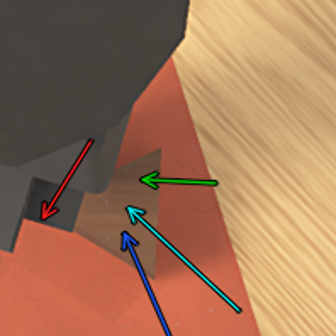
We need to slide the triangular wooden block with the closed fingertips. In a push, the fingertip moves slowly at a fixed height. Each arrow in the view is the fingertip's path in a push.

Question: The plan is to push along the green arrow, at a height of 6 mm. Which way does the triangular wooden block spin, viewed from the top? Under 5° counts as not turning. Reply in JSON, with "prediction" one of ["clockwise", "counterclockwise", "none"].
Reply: {"prediction": "counterclockwise"}
